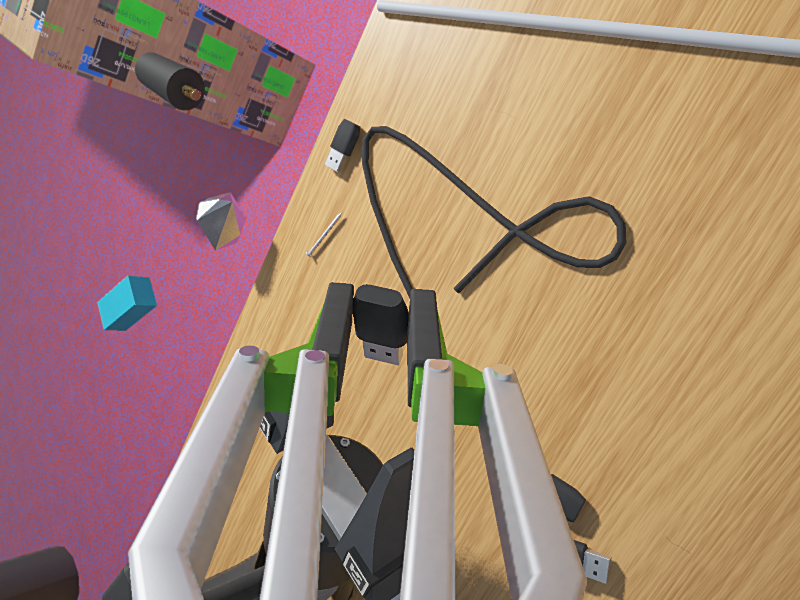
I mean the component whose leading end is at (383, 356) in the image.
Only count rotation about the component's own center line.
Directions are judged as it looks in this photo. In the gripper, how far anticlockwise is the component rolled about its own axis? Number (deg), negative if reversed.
-14.2
